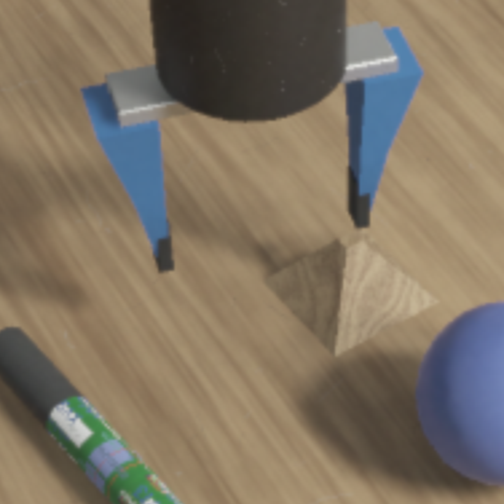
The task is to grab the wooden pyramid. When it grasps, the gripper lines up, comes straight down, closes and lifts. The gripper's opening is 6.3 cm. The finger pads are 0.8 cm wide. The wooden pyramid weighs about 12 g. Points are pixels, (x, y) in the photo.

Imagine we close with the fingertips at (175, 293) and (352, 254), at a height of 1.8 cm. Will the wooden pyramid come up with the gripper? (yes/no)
no
